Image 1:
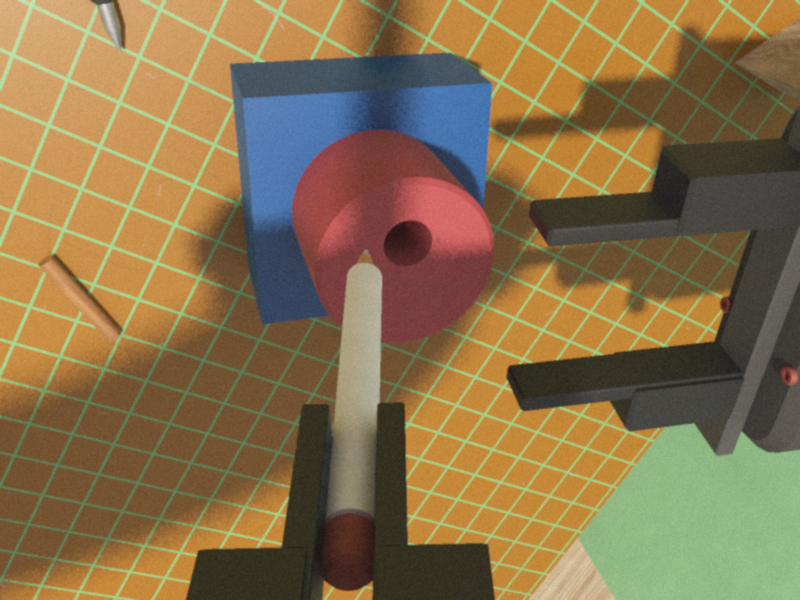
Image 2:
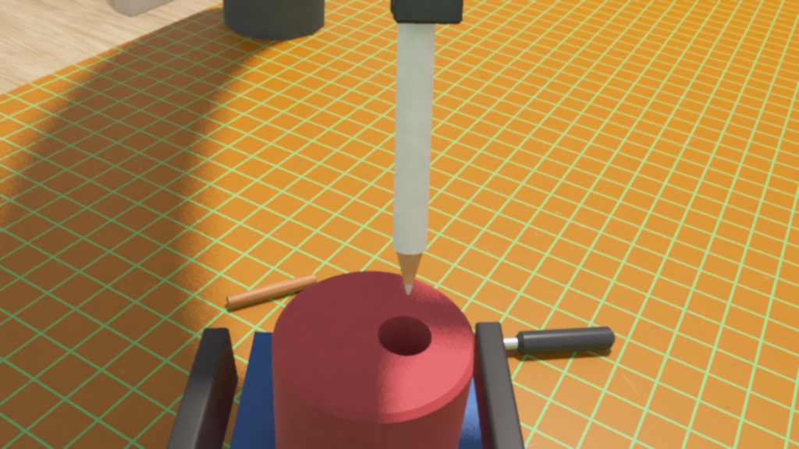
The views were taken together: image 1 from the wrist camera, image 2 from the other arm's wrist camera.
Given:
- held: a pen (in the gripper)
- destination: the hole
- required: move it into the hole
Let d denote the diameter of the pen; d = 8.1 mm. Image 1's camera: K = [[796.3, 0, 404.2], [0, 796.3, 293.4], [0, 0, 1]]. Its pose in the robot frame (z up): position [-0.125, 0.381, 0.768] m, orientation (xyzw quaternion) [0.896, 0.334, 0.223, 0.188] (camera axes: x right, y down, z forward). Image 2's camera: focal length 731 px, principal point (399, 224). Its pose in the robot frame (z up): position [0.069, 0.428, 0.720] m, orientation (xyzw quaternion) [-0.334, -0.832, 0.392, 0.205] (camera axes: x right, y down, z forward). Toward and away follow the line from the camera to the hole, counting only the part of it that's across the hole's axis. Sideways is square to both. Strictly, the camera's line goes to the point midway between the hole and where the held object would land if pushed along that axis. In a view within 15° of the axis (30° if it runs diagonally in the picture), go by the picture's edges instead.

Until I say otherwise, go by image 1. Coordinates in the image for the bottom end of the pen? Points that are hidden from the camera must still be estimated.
(365, 250)
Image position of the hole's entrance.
(408, 243)
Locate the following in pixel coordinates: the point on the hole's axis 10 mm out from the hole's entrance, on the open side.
(419, 261)
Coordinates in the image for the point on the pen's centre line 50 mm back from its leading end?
(358, 380)
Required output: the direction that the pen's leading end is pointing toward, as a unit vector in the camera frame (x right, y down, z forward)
[-0.01, -0.55, 0.84]
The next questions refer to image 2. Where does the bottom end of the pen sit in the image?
(408, 293)
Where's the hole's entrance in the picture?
(404, 335)
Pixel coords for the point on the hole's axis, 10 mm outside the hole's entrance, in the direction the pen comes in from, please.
(408, 304)
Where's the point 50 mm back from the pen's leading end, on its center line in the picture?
(414, 92)
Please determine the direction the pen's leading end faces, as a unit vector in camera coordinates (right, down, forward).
[-0.02, 0.92, 0.38]
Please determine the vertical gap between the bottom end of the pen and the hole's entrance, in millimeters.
2.7 mm
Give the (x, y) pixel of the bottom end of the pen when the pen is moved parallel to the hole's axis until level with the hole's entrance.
(407, 301)
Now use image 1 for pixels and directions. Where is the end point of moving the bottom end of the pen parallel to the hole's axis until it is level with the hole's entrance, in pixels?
(363, 246)
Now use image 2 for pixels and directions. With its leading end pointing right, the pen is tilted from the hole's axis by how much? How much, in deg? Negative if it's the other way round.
4
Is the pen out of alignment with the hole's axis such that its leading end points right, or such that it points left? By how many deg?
Right, 4°
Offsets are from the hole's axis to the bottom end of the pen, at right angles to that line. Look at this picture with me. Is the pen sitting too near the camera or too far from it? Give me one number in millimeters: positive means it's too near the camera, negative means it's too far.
-11.6 mm
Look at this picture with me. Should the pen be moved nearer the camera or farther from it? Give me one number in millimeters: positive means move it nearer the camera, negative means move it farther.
+11.6 mm
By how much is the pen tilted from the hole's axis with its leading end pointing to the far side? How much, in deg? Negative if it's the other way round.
-15
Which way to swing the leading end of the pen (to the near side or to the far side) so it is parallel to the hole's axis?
Far side
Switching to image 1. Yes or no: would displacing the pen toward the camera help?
No
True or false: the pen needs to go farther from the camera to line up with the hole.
True
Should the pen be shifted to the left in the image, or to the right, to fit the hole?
It should be shifted to the right.
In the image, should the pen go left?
No
